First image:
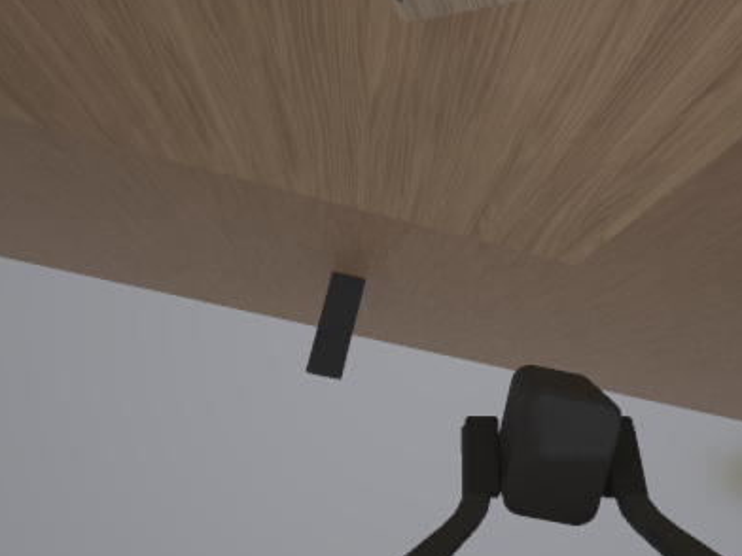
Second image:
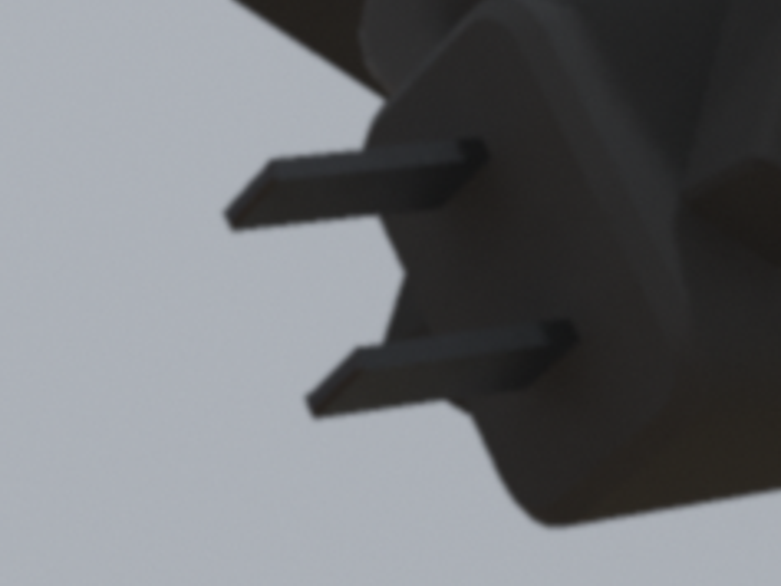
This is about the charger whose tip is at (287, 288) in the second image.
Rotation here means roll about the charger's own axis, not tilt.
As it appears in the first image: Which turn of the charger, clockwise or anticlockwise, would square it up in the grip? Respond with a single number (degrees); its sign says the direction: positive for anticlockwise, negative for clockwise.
11.4
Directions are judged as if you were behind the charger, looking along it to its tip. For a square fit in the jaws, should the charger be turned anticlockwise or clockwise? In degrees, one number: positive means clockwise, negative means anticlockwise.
-11.4
